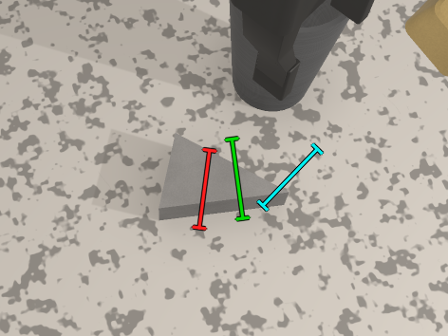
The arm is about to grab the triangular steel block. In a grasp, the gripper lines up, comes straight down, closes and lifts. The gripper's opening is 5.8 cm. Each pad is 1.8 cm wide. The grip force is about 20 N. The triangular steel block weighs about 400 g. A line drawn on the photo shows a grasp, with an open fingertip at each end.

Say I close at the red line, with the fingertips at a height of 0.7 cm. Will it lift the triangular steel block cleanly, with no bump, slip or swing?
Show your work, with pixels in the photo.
Open fingertips: (199, 227) and (209, 150)
Way in: clear.
The fingers overlap it by 1.6 cm from their tips.
Width at the pads: 4.4 cm
Once gripped, the pads press on it about 20° from head-on.
Weight: about 400 g
Center of mass: (206, 183), 0.2 cm horizontally from the middle of where it's gripped
The pads can hold that.
Answer: Yes.
